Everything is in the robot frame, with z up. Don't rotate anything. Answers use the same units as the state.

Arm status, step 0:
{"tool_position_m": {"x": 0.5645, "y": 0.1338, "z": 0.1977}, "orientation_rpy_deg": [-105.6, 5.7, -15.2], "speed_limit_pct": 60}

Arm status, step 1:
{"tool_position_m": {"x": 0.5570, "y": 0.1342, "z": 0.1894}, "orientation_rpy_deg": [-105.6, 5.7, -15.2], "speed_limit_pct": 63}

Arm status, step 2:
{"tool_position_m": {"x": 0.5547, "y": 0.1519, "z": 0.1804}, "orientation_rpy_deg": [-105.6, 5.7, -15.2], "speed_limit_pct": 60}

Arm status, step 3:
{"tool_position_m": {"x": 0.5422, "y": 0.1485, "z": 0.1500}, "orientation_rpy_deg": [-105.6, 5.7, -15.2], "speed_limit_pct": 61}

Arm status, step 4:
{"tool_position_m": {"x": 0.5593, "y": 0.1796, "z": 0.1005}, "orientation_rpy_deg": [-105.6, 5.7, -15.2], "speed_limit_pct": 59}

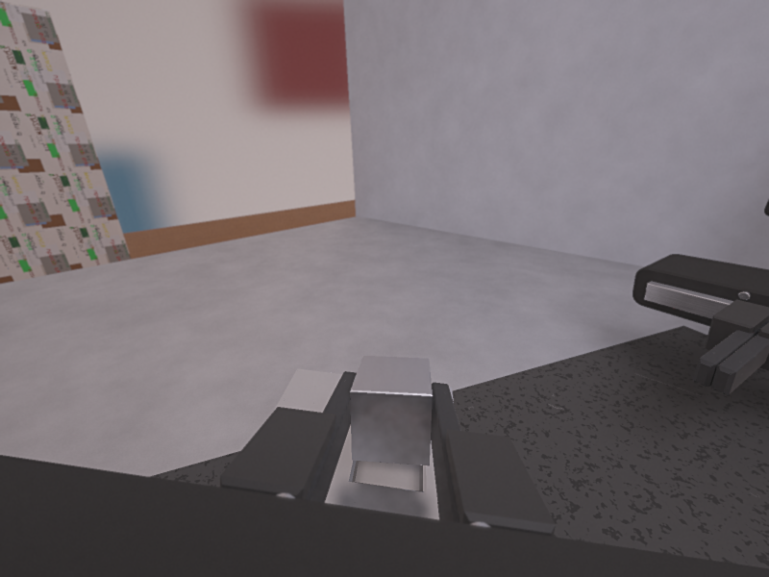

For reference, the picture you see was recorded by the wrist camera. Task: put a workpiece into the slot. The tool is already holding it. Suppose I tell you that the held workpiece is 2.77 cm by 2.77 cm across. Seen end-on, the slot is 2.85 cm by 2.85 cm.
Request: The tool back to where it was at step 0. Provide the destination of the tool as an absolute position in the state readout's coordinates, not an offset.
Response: {"x": 0.5645, "y": 0.1338, "z": 0.1977}
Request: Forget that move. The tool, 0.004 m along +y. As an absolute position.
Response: {"x": 0.5593, "y": 0.1836, "z": 0.1005}
